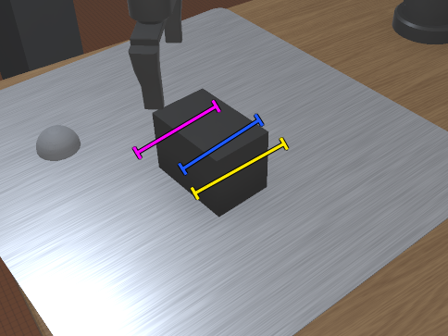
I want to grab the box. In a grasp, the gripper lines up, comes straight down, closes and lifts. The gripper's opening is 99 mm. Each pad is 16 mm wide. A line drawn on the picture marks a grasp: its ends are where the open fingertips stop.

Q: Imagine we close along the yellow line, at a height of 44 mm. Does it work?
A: Yes.
